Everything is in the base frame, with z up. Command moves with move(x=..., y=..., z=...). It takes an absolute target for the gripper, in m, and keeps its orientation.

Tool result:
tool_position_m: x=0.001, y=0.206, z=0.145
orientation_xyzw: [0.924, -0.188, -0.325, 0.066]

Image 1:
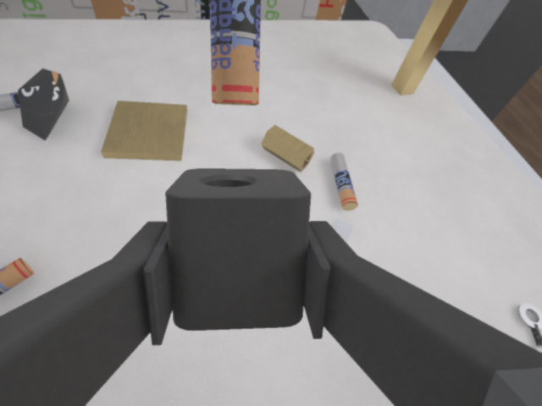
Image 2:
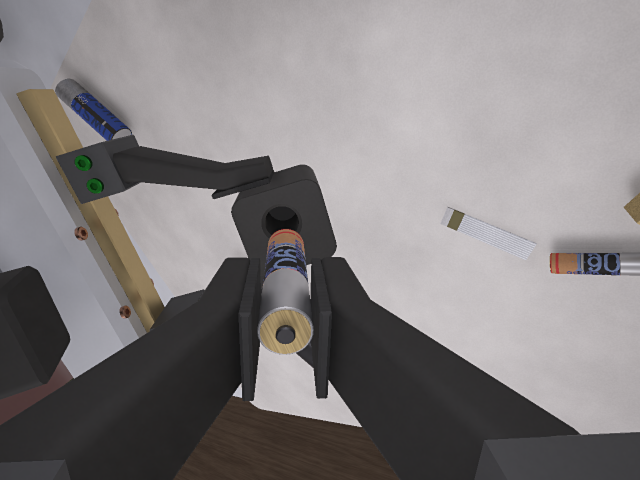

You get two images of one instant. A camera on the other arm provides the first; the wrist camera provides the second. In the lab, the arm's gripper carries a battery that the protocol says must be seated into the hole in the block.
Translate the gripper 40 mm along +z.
move(x=0.001, y=0.206, z=0.185)
